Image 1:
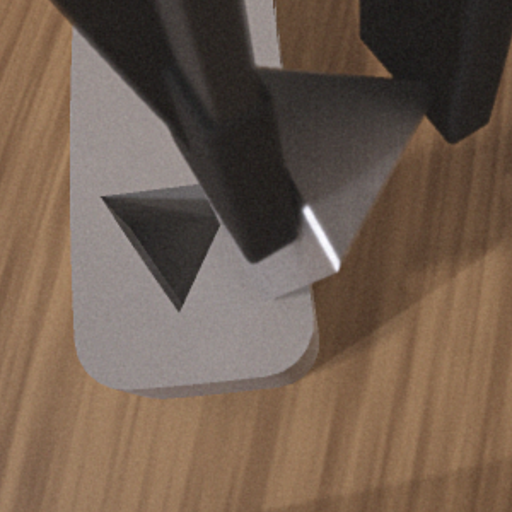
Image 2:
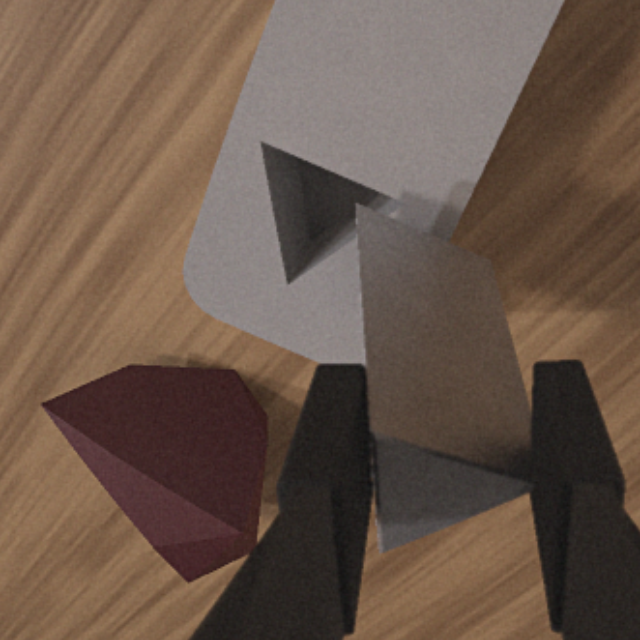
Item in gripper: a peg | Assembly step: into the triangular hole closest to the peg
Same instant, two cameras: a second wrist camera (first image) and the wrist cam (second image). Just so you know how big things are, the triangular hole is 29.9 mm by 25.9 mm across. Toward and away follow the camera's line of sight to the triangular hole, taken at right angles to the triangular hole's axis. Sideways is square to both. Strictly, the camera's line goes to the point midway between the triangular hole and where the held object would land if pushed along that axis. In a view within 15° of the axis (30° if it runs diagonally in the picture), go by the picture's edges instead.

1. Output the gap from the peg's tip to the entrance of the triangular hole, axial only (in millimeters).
4.0 mm
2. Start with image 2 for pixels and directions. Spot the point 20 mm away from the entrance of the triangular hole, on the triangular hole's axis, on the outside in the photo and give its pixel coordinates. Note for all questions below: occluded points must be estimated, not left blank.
x=293, y=251
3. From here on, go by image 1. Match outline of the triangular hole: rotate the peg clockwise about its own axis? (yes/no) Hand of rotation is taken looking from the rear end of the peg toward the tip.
no
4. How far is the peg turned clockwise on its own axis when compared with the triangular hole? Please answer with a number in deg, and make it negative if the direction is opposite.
7
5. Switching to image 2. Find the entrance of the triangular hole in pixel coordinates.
x=316, y=211
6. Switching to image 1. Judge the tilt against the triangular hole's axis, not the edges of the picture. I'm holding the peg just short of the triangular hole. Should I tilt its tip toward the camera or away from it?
Toward the camera.
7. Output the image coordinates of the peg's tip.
x=264, y=215
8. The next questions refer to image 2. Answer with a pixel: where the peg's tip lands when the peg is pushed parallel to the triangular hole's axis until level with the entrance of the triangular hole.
x=404, y=254
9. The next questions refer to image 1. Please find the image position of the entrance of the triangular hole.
x=172, y=228
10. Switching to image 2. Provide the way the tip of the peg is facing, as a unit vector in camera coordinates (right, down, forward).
[-0.11, -0.58, 0.81]
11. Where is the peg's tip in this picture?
x=402, y=263
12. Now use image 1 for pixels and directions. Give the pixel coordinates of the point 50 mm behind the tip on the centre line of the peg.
x=328, y=145
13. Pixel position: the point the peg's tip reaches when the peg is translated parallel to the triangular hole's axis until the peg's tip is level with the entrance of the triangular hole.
x=266, y=221
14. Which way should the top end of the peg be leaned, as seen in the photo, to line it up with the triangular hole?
Left
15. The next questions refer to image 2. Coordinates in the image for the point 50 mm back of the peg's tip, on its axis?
x=431, y=471
